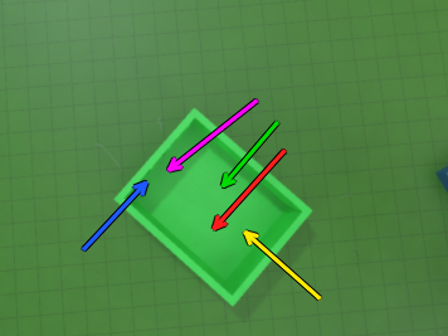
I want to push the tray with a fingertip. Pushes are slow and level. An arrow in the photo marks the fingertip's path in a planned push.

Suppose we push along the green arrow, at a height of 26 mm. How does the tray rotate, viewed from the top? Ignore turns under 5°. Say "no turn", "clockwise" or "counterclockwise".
no turn
